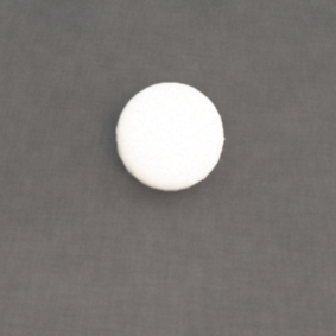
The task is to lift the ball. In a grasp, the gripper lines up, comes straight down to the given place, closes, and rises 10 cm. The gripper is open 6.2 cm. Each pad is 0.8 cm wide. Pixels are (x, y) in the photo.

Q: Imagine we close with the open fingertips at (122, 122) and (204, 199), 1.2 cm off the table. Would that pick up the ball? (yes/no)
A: yes
